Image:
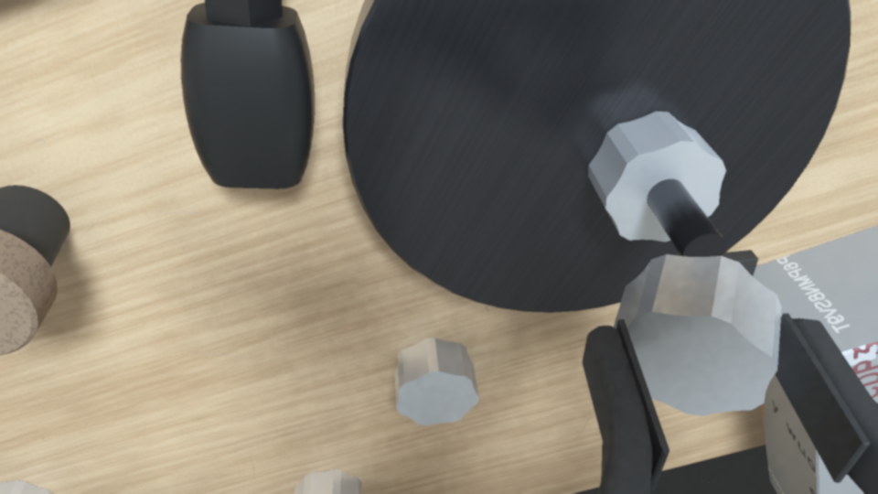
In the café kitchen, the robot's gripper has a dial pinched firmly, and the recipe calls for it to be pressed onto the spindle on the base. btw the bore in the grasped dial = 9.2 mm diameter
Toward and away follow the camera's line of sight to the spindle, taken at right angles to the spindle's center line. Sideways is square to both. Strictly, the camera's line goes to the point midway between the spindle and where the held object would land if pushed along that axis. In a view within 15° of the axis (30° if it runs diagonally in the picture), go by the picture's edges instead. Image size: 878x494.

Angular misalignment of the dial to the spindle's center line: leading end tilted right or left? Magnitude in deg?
27° right
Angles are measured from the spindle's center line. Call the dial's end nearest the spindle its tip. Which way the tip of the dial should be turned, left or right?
It should be turned to the left.
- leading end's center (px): (699, 306)
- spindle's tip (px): (704, 251)
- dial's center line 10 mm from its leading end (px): (691, 345)
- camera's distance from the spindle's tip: 13.9 cm
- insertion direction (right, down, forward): [-0.09, -0.61, 0.79]
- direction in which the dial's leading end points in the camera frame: [0.40, -0.64, 0.65]
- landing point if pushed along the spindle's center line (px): (674, 266)
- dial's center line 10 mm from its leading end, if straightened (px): (722, 344)
